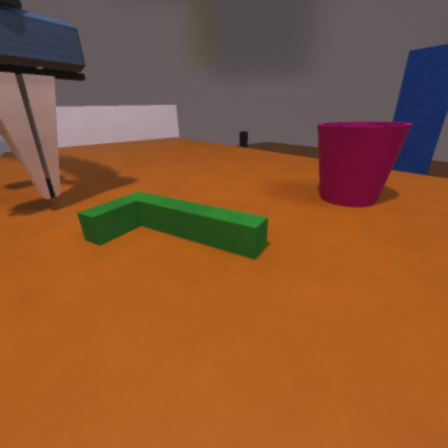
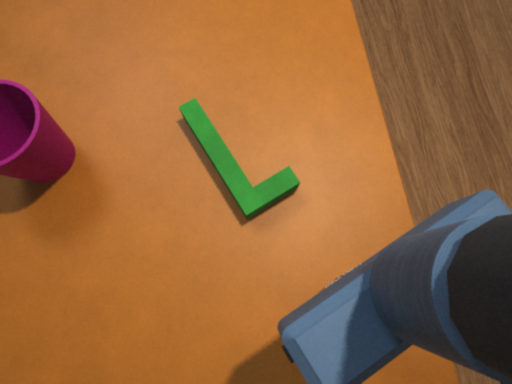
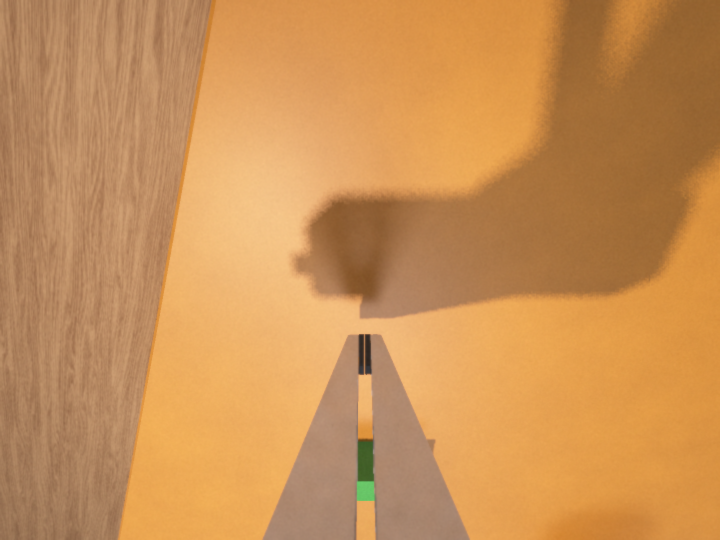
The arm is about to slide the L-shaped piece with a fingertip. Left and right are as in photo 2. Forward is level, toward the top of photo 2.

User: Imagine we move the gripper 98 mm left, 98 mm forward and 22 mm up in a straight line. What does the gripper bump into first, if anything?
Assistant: Nothing
